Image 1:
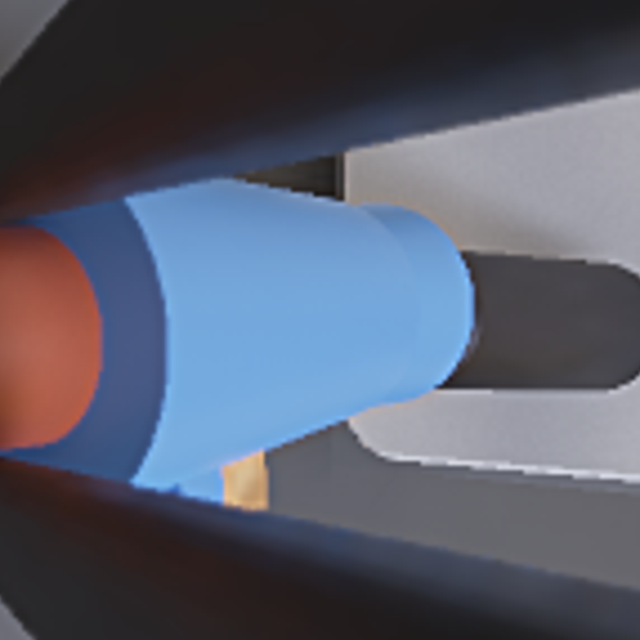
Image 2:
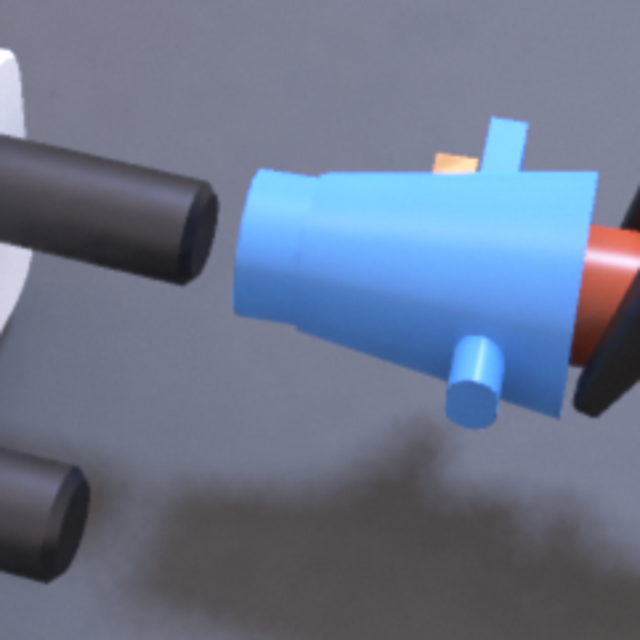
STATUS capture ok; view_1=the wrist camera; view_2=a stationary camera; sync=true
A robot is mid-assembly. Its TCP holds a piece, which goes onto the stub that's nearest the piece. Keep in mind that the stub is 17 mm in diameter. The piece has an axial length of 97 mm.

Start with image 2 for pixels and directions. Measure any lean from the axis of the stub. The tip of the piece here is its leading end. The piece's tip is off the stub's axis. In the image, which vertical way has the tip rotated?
Down

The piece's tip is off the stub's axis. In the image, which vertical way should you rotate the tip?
Up

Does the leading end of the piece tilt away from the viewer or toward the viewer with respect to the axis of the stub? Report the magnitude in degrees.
3.8° toward

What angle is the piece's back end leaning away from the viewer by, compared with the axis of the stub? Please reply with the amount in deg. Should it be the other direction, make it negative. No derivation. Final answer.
3.8

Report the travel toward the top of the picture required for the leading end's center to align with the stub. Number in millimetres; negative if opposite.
-0.6

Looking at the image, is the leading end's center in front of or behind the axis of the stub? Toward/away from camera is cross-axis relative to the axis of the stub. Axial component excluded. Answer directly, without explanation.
In front
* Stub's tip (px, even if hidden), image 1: [405, 317]
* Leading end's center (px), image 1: [379, 304]
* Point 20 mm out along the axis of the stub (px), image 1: [284, 311]
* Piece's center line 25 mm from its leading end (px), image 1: [220, 318]
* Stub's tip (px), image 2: [205, 236]
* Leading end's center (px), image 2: [248, 242]
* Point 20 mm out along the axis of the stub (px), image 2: [327, 265]
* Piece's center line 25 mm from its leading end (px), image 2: [407, 267]
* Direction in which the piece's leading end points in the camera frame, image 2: [-0.98, -0.15, 0.12]
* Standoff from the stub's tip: 7.5 mm
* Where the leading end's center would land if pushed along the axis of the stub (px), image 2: [202, 231]
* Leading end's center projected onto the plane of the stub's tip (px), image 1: [423, 306]
